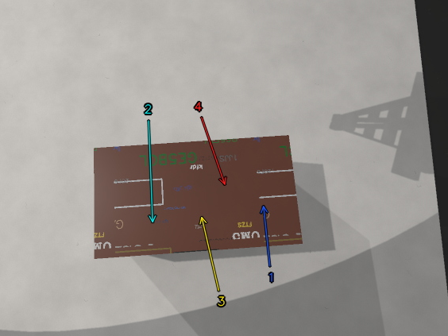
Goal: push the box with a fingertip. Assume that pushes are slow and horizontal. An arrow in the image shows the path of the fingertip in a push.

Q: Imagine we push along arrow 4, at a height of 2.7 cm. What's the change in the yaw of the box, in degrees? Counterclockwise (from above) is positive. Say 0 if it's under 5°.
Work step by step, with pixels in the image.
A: The push goes from (201, 117) to (224, 184).
In the image, it goes mostly down.
The center of mass is at (196, 199).
The push's line passes right of the center of mass.
Pushing down, right of the center of mass, turns it clockwise.
Answer: -26
